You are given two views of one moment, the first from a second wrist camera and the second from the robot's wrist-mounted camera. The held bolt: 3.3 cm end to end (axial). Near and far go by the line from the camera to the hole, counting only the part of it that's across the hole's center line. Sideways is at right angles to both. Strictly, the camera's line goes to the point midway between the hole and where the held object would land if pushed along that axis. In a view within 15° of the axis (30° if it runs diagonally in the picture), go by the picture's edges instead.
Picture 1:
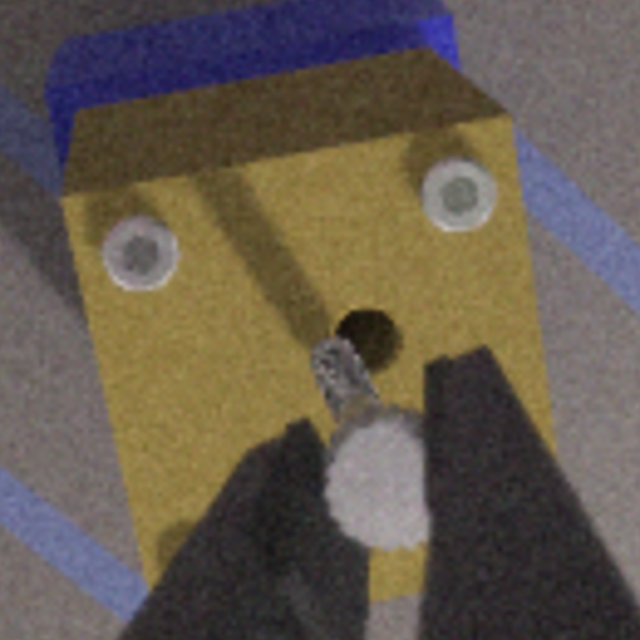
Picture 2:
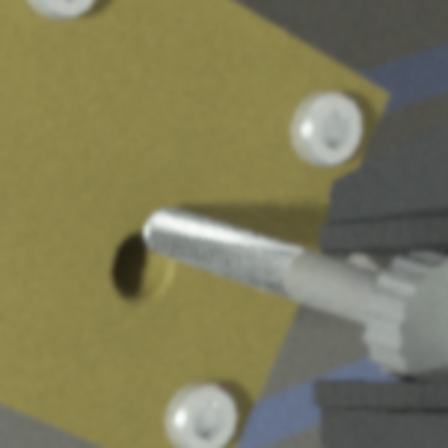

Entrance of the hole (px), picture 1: (366, 340)
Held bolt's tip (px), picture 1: (331, 358)
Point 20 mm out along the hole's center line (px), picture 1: (397, 413)
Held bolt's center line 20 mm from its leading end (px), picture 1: (366, 427)
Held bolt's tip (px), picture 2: (163, 230)
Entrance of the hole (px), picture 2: (143, 266)
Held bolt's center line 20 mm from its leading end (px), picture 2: (324, 282)
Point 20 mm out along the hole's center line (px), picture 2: (299, 312)
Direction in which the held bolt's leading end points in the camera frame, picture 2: [-0.45, -0.25, 0.86]
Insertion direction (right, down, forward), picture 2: [-0.45, -0.21, 0.87]
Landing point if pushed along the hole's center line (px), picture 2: (153, 227)
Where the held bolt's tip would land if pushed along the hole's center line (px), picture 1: (330, 353)
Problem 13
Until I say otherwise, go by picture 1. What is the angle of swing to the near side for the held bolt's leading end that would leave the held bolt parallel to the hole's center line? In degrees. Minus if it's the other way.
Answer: 1
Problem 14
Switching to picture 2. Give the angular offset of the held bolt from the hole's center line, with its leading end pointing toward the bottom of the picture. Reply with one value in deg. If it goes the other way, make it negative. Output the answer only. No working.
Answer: -2
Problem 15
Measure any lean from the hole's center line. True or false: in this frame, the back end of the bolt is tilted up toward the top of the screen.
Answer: False
